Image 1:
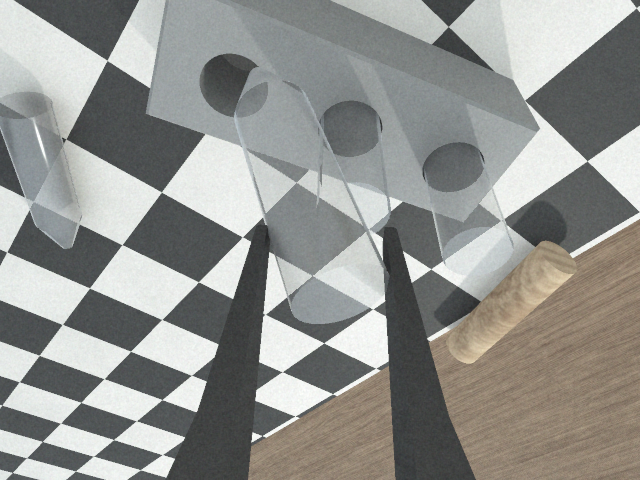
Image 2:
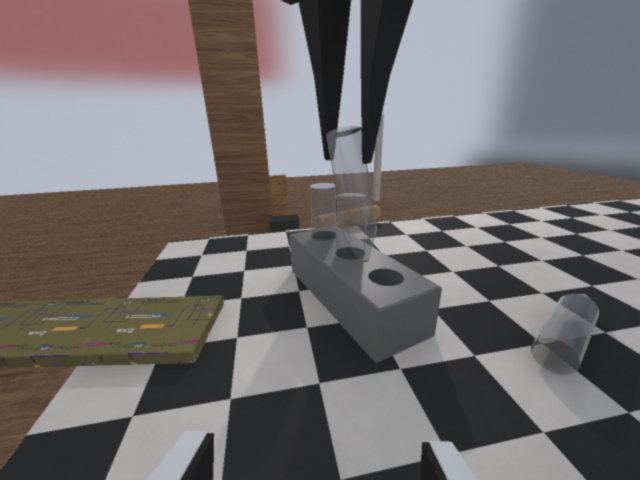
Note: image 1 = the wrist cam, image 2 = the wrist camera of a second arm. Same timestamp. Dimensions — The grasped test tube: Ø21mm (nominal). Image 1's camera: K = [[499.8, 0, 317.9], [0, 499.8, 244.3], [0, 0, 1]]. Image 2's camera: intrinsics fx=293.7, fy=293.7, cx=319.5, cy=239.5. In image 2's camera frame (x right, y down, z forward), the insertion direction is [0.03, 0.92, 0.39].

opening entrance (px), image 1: [233, 87]
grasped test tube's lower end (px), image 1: [257, 75]
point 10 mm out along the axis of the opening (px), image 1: [229, 102]
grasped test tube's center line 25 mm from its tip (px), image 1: [278, 128]
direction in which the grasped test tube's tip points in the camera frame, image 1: [-0.28, -0.76, 0.58]
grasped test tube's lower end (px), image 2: [364, 261]
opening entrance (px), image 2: [385, 276]
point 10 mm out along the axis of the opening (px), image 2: [386, 262]
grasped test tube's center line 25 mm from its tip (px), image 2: [358, 221]
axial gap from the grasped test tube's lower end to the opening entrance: 12.0 mm
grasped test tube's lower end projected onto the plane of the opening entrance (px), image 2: [364, 278]
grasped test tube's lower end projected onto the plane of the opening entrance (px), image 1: [262, 57]
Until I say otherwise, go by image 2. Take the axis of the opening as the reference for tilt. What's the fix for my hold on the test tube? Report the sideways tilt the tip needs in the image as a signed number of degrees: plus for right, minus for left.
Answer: -11°
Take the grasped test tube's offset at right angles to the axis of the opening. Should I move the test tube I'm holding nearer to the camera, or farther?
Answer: I should move it farther.
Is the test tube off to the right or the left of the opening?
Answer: It's off to the left.
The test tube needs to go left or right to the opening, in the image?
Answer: Right
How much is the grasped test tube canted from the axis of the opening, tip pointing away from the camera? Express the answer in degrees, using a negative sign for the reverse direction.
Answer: -16
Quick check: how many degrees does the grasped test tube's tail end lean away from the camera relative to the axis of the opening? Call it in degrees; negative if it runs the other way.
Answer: +16
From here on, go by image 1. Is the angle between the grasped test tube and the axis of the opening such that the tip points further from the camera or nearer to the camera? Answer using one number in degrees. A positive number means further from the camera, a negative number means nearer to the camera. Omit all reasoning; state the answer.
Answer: -2
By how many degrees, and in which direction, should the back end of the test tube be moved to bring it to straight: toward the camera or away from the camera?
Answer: 2°, toward the camera
